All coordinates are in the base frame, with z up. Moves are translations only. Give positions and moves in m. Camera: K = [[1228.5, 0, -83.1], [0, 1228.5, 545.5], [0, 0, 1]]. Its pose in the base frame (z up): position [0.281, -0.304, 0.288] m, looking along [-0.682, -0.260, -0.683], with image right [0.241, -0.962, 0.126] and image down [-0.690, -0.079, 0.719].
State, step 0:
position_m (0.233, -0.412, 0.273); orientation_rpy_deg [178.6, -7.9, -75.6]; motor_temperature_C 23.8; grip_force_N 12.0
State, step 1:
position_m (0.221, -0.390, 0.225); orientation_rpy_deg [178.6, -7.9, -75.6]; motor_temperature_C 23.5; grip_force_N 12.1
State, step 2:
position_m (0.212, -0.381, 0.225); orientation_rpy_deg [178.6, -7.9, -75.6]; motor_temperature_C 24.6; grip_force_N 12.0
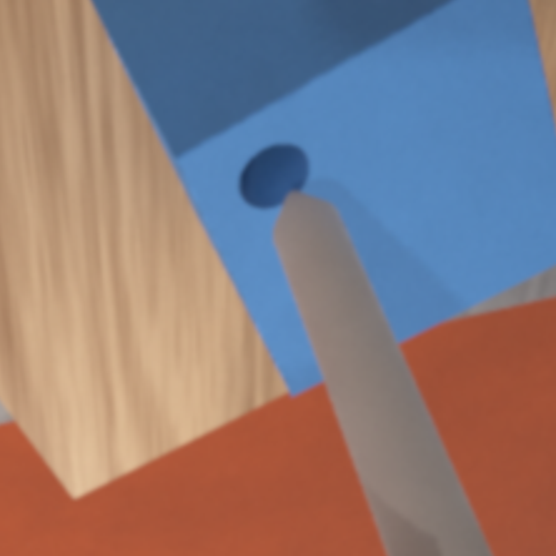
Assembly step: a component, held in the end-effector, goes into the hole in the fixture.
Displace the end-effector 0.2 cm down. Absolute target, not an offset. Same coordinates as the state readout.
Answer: (0.212, -0.381, 0.223)

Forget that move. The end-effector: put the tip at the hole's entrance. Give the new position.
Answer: (0.212, -0.380, 0.219)

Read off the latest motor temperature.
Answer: 24.6 C
